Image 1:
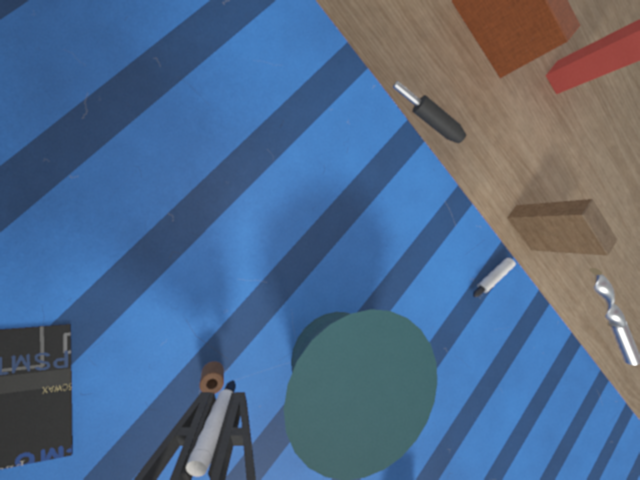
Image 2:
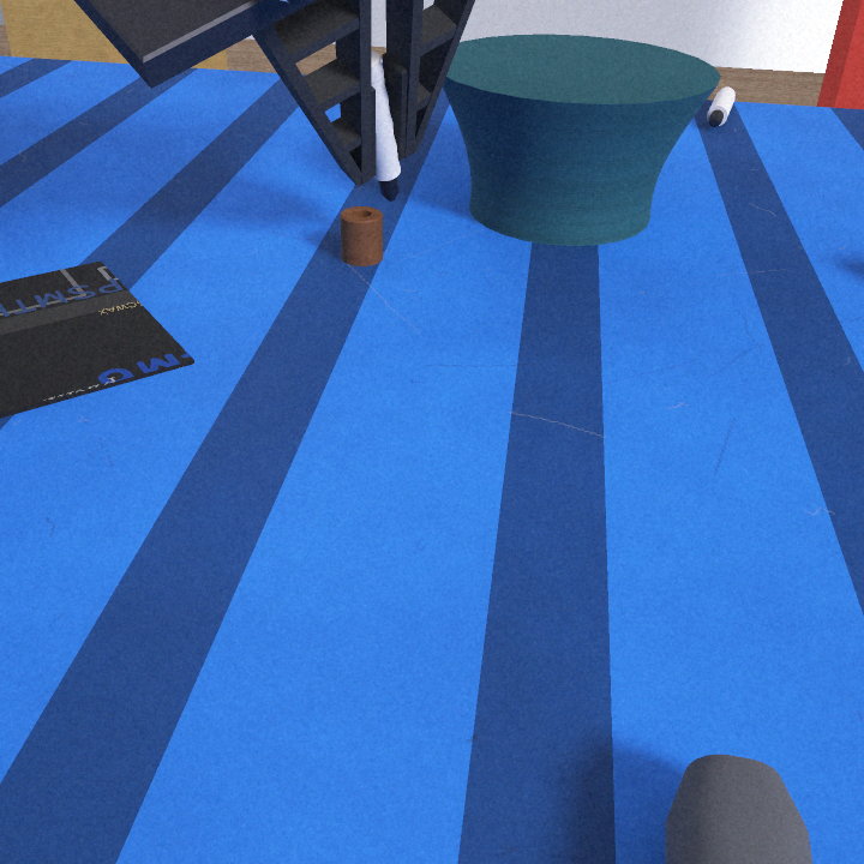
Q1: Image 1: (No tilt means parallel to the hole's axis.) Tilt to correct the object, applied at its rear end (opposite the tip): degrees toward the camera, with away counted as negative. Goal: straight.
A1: 13°
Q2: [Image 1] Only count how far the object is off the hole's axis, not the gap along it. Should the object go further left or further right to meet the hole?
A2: left
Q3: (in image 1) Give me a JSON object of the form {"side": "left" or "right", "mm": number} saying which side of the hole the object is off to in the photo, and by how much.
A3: {"side": "right", "mm": 8.5}
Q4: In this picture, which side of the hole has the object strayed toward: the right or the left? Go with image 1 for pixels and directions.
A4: It has strayed toward the right.
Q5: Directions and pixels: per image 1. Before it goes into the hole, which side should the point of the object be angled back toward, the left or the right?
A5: It should be angled back toward the left.
